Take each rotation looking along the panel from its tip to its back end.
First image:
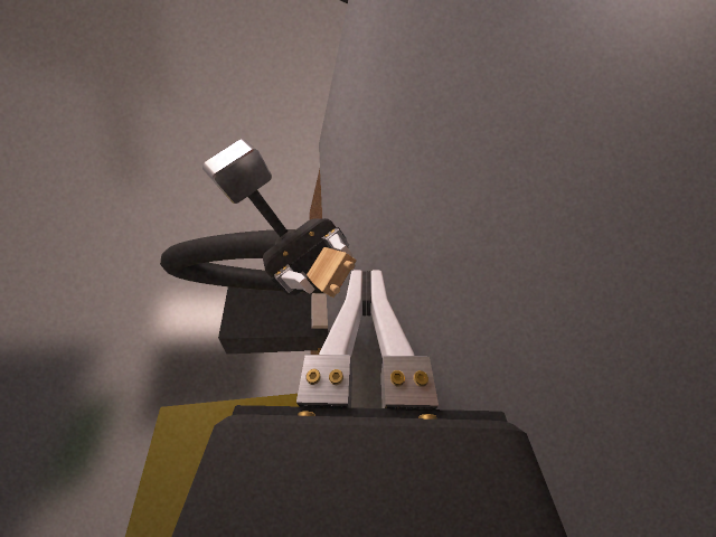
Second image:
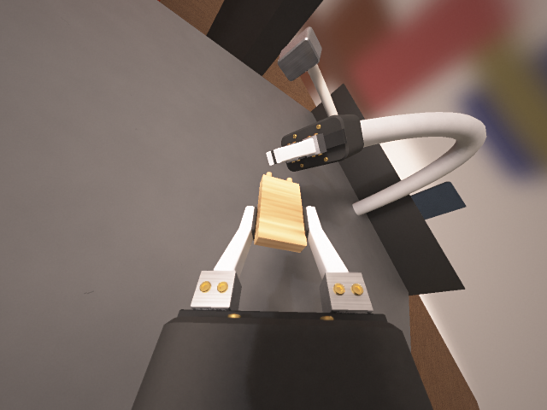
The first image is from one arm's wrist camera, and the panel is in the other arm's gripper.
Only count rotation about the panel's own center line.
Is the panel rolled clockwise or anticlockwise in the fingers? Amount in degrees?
Anticlockwise, 20°
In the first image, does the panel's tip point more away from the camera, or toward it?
Toward
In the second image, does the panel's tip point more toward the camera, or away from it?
Away
